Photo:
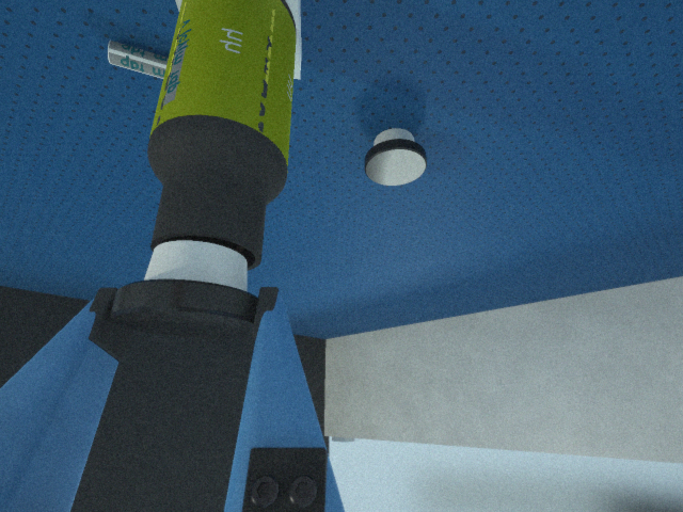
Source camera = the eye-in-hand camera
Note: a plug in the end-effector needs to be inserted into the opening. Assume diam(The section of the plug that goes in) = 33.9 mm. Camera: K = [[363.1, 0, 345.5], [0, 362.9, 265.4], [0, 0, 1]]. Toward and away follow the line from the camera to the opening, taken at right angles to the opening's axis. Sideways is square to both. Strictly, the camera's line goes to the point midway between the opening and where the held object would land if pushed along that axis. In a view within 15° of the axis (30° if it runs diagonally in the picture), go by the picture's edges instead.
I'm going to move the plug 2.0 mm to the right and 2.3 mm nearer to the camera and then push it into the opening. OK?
No. That move goes the wrong way. Shift the plug 2.0 mm to the right and 2.3 mm further from the camera. Then push it straight in.

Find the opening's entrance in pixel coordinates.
(208, 255)

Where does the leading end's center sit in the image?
(202, 258)

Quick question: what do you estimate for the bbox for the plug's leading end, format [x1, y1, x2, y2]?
[153, 240, 246, 273]

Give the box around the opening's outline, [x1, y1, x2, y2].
[157, 235, 255, 271]

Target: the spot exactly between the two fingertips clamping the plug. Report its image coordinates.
(197, 300)

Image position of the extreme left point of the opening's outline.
(157, 248)

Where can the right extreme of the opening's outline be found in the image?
(254, 262)

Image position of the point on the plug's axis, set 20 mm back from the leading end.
(193, 312)

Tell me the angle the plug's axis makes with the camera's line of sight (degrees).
69°

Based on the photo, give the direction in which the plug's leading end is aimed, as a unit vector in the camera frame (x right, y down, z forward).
[0.00, -0.93, 0.36]

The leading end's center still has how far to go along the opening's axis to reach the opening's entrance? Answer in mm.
2.4 mm

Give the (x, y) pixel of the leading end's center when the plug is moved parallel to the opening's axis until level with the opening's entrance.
(203, 252)

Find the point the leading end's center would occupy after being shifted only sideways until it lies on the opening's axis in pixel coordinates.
(207, 261)
